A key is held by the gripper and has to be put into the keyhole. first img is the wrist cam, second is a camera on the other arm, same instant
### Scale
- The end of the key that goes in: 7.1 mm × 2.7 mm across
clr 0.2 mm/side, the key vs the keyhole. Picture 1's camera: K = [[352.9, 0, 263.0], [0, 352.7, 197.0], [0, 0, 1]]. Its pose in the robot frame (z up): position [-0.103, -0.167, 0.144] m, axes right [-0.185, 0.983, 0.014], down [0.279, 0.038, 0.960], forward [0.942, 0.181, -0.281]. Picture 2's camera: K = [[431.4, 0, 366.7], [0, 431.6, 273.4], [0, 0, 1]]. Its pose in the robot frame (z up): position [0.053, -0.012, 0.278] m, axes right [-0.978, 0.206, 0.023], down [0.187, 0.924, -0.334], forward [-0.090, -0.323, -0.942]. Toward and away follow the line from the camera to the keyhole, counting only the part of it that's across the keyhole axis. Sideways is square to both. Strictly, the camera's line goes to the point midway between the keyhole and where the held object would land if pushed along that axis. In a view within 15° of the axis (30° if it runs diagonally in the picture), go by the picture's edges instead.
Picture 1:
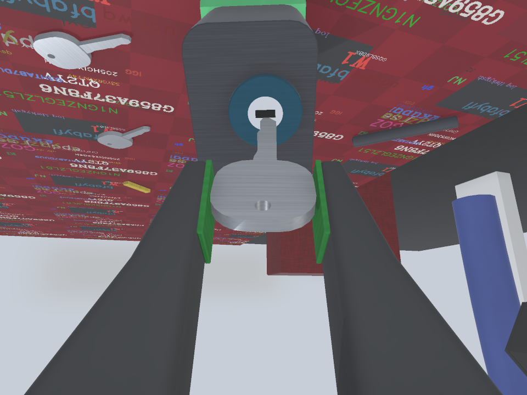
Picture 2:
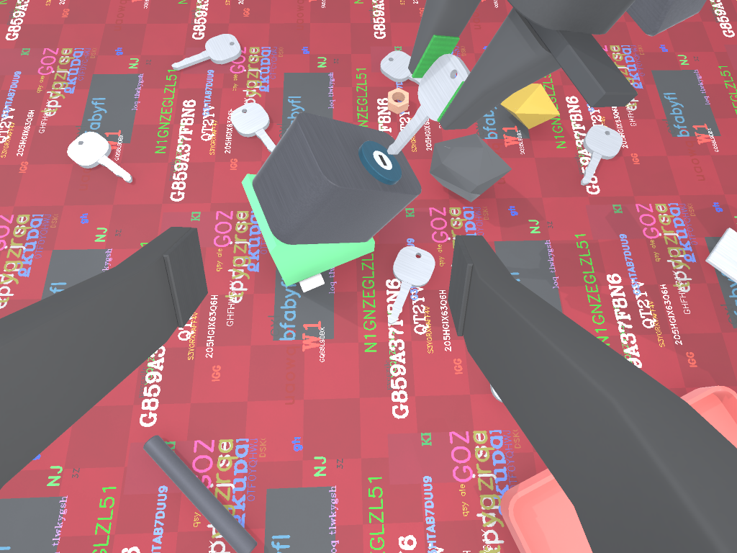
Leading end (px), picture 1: [266, 121]
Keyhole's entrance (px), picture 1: [265, 113]
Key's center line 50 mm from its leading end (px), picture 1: [262, 207]
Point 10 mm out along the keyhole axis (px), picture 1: [265, 124]
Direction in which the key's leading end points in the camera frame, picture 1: [0.02, -0.60, 0.80]
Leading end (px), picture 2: [389, 153]
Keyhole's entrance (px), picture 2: [382, 160]
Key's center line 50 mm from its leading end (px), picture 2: [454, 77]
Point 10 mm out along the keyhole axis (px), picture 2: [394, 147]
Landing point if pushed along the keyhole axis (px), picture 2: [382, 160]
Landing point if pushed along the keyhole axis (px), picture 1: [266, 115]
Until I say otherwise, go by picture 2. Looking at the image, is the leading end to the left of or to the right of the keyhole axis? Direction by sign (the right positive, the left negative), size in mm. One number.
0.0
